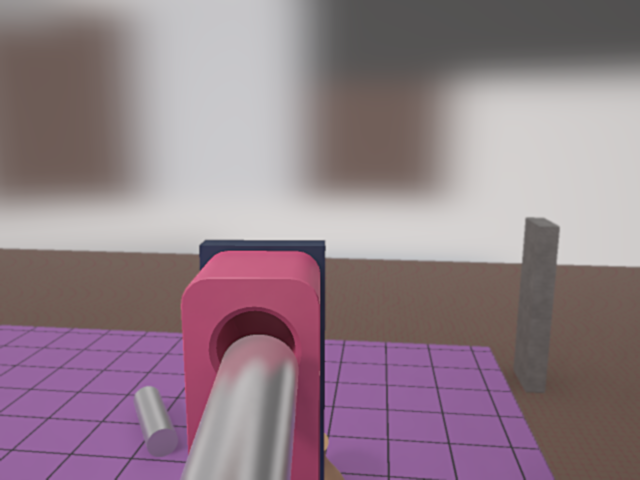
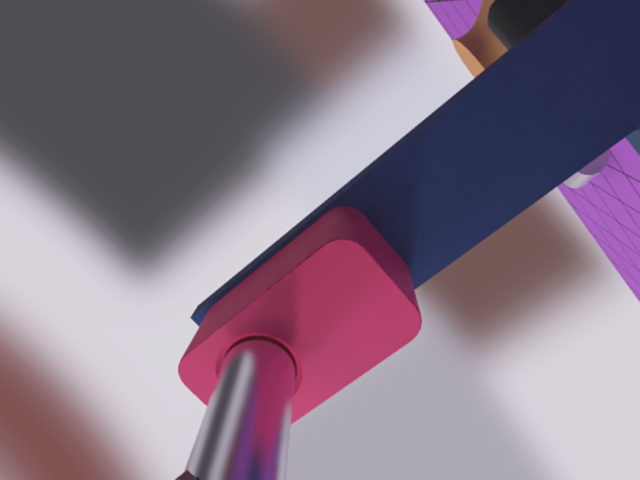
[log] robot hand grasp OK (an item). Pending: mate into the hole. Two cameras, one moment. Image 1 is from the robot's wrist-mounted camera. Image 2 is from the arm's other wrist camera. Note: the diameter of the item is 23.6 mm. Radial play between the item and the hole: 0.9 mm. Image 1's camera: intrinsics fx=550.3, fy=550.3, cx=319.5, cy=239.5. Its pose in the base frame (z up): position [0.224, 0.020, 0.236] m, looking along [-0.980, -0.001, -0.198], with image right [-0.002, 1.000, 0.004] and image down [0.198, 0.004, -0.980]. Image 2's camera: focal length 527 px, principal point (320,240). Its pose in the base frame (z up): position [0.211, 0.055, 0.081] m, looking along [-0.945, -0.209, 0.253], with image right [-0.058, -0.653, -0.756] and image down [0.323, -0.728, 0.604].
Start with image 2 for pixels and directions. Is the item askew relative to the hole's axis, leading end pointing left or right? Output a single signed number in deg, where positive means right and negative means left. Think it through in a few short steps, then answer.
Leading end at (258,373)
30 mm back along its center line: (245,432)
If it were straight, that would be at (239,437)
The difference has a component of 4.6 px right
At about 3.77 px/mm, that's 4.6 / 3.77 = 1.2 mm
Its tail end leans asin(1.2 / 30) = 2° that way, so its leading end points left
Answer: -2
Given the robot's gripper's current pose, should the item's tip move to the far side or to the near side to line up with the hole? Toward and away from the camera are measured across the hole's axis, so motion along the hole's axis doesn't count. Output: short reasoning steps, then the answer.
Image 2: leading end at (258,373), hole at (258,371)
Image 1: leading end at (259,370), hole at (255,351)
Let g be the gap along the axis, d the offset away from image 2's camera, and s the offset to the right in image 2
s ≈ 0.0 mm
In image 2 it looks 0.6 mm out along the axis: 0.56 g + 0.83 d = 0.6
In image 1 it looks 5.1 mm out along the axis: 0.4 g - 0.6 d + 0.69 s = 5.1
Solving: g = 6.9 mm, d = -3.9 mm
Answer: Far side
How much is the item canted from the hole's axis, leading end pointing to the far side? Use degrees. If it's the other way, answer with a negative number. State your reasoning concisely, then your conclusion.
Leading end at (258,373)
30 mm back along its center line: (245,432)
If it were straight, that would be at (239,437)
The difference has a component of 6.1 px to the near side
At about 3.07 px/mm, that's 6.1 / 3.07 = 2.0 mm
Its tail end leans asin(2.0 / 30) = 4° that way, so its leading end points to the far side
Answer: 4
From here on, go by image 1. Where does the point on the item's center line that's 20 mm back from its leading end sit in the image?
(252,407)
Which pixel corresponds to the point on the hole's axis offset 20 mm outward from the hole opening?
(246,379)
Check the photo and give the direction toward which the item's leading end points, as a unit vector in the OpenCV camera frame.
[0.00, -0.27, 0.96]
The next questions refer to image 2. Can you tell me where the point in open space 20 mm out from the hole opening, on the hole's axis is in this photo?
(247,409)
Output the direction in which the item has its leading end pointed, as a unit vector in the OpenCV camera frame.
[0.00, -0.27, 0.96]
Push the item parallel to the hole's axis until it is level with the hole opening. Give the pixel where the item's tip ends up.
(261,362)
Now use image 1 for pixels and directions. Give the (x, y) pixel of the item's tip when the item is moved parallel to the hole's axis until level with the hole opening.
(262,360)
